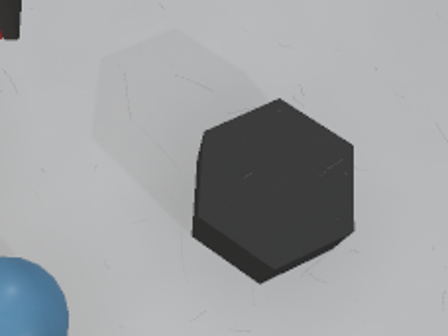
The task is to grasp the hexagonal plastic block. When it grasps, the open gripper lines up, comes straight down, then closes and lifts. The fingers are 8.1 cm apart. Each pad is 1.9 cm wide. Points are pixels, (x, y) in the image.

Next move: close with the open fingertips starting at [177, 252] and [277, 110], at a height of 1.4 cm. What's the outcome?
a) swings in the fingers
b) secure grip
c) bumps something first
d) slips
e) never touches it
b
